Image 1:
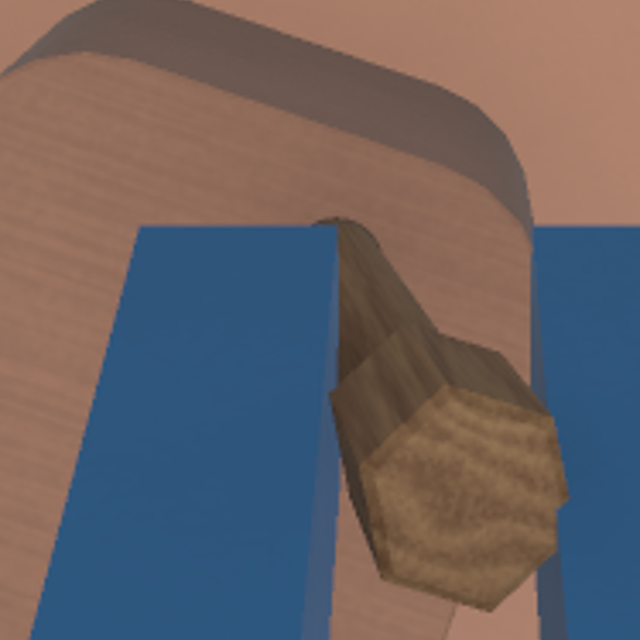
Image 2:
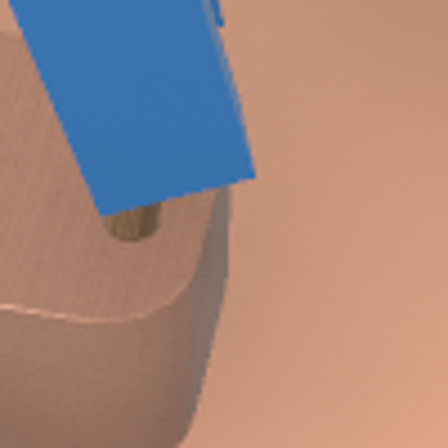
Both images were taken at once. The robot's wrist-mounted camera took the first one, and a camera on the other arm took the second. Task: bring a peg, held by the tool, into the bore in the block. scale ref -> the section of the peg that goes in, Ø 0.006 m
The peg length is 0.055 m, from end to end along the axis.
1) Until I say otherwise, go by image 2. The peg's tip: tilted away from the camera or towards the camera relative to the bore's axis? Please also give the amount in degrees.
Hard to tell from this view: probably between 15° towards and 15° away. A closer look or another angle would help.
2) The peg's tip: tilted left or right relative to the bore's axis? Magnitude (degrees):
Unclear from this view: somewhere between 27° left and 3° right. A closer look or another angle would help.
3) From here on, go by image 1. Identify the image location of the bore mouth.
(336, 264)
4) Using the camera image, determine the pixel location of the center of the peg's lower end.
(335, 267)
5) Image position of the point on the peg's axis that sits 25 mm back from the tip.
(382, 348)
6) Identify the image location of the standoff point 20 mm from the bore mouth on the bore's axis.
(321, 353)
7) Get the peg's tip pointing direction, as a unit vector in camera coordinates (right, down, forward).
[-0.14, 0.04, 0.99]
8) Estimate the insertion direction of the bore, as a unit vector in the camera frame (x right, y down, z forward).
[0.00, -0.03, 1.00]
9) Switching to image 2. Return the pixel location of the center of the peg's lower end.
(132, 216)
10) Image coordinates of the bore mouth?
(132, 220)
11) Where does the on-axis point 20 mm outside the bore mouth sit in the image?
(129, 94)
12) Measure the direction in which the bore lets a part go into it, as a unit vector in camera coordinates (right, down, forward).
[0.00, 0.65, 0.76]
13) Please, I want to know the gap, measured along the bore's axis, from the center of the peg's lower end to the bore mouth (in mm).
0.6
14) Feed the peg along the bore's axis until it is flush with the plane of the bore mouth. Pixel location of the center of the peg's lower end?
(132, 220)
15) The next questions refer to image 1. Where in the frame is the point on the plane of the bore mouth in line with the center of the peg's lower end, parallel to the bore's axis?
(336, 264)
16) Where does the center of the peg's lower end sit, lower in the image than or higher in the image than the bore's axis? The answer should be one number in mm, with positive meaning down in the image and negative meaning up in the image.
0.0
